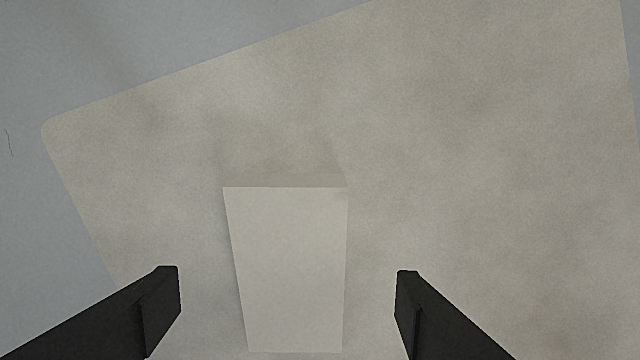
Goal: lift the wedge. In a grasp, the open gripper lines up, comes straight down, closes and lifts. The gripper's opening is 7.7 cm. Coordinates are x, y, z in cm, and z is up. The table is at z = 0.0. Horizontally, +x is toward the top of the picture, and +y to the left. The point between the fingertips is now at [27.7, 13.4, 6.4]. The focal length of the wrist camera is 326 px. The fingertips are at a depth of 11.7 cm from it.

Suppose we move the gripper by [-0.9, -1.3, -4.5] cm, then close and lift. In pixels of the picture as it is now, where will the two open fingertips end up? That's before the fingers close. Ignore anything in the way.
[246, 258] and [401, 261]

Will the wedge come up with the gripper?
No.
